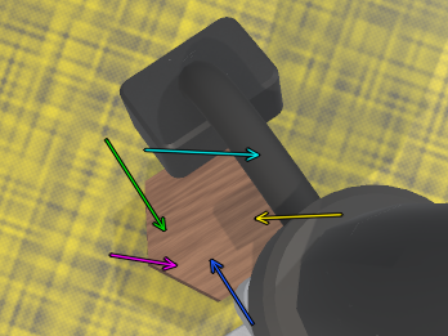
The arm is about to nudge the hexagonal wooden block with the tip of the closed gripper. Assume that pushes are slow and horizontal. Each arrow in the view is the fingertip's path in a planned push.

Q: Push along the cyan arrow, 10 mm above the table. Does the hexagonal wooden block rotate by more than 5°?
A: Yes.
